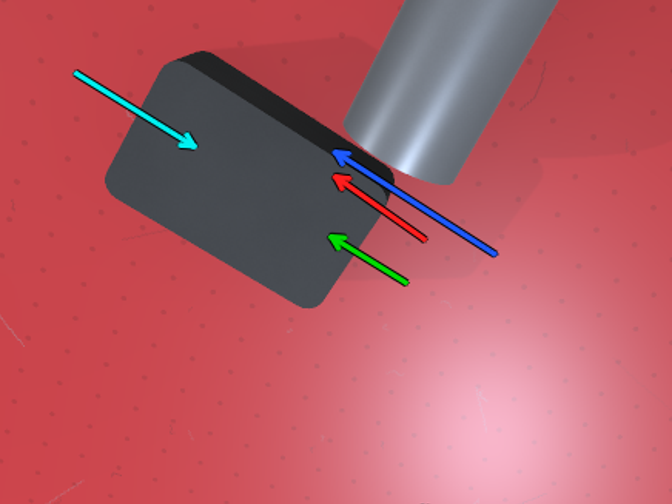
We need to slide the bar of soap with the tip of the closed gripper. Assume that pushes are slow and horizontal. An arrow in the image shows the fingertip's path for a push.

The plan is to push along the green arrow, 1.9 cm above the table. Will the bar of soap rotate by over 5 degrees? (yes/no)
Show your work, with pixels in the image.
The push goes from (406, 282) to (331, 236).
In the image, it goes mostly left.
The center of mass is at (256, 181). Projected to the push's height, it's at (249, 187).
The push's line passes through the center of mass.
Pushing left, through the center of mass, slides it with almost no turn.
Answer: no
